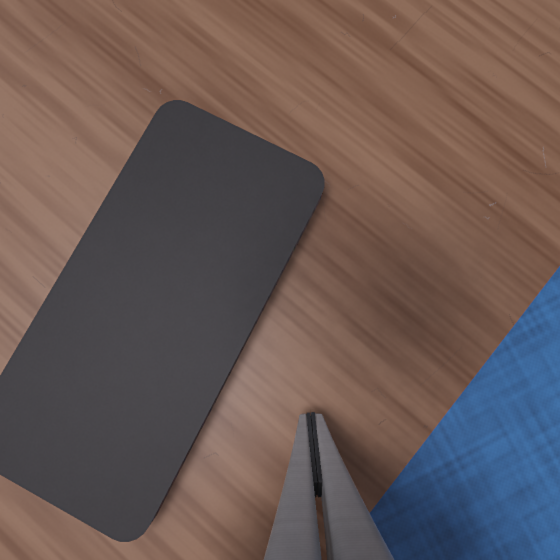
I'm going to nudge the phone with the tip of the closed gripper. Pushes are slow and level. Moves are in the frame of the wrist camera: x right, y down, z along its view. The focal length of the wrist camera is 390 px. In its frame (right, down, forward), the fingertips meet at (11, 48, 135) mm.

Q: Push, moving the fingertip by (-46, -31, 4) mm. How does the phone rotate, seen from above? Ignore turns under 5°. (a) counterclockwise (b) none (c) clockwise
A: b
